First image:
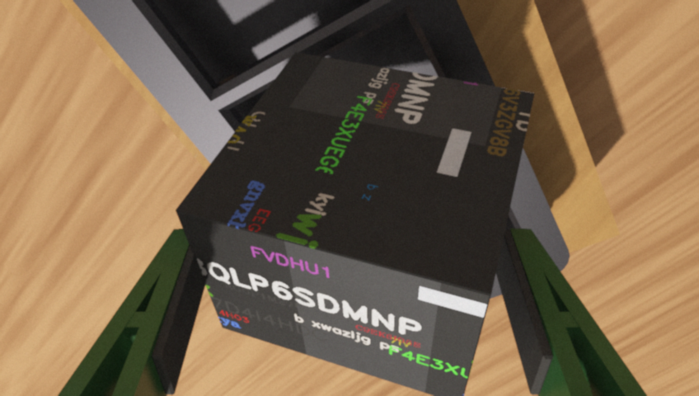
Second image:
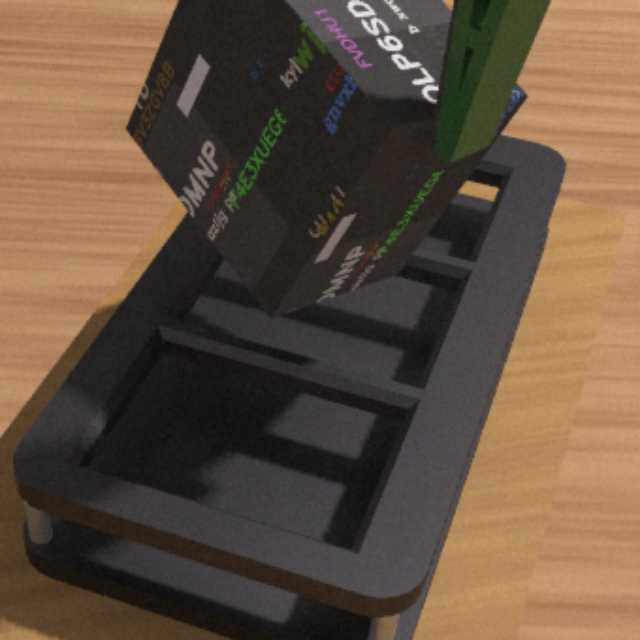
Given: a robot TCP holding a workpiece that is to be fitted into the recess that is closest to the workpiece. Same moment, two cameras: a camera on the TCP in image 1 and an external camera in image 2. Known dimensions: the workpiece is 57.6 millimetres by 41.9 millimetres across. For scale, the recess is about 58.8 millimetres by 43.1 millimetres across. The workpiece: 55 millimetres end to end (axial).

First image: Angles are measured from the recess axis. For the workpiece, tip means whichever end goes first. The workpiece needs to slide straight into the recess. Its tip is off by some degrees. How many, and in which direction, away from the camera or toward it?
10 degrees, toward the camera.
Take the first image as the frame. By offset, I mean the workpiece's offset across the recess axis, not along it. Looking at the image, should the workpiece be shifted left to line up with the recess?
Yes
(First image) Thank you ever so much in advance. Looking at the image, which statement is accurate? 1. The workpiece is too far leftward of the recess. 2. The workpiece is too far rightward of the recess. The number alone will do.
2
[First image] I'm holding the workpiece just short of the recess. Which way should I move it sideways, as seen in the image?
Left.
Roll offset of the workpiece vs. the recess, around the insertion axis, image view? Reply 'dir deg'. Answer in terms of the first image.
cw 30
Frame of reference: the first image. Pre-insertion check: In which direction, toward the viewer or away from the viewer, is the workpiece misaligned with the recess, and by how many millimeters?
Toward the viewer, 6.6 mm
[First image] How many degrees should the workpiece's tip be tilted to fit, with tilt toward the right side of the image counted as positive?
-19°
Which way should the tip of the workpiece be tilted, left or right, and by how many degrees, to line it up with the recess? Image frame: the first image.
Left, 19 degrees
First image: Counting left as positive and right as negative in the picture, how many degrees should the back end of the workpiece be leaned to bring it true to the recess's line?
-19°
